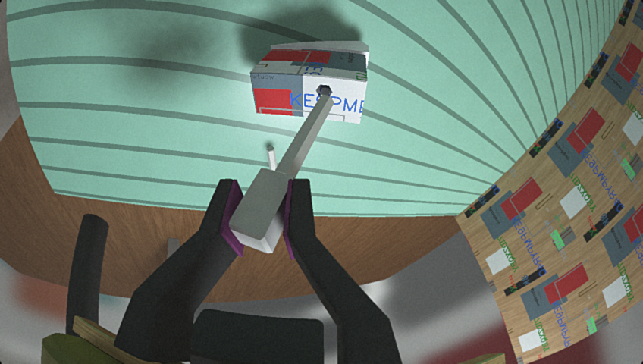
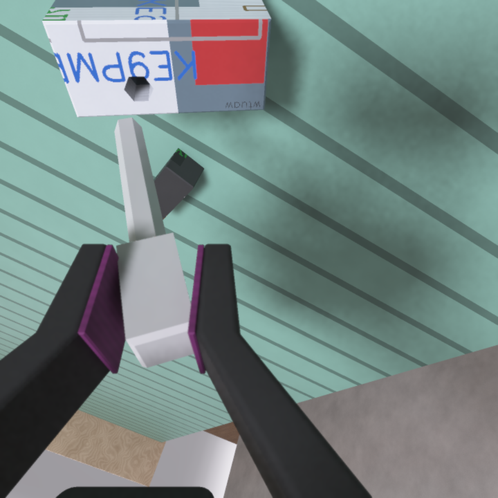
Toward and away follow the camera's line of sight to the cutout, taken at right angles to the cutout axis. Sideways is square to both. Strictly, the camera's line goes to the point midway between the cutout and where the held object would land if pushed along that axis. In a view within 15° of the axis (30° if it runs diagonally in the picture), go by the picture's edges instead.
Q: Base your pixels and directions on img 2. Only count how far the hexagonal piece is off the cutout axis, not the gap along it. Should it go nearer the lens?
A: Yes

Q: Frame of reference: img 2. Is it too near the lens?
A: No

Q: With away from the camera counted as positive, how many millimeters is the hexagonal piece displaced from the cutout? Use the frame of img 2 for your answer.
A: 4.7 mm

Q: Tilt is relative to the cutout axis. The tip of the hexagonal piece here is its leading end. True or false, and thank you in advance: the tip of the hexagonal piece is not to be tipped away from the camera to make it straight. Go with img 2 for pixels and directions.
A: True

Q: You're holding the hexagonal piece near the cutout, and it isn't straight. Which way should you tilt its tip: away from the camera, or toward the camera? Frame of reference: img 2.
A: toward

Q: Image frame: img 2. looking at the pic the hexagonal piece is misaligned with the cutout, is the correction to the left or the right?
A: to the right

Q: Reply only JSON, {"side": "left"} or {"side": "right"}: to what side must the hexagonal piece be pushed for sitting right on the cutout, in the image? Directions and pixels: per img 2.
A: {"side": "right"}

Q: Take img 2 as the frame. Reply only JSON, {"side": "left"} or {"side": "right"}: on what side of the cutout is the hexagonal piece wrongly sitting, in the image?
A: {"side": "left"}

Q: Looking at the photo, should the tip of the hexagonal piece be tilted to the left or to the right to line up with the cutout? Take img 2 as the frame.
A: To the right.

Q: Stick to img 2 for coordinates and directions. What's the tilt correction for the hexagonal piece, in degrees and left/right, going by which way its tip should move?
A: 8.9° right

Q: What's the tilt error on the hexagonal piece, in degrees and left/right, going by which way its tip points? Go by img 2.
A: 8.9° left
